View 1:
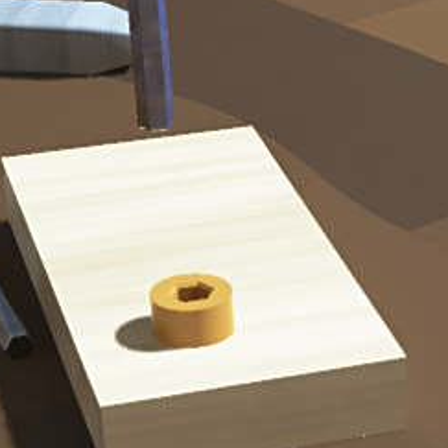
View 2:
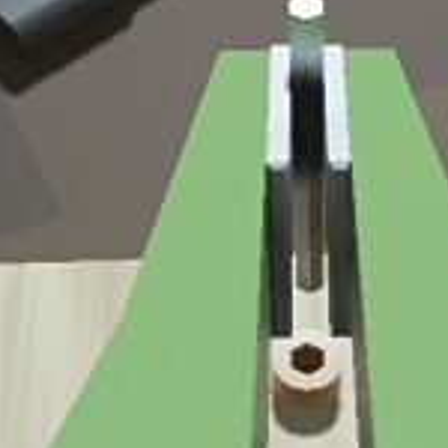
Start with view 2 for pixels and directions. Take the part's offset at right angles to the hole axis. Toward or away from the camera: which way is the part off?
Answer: Toward the camera
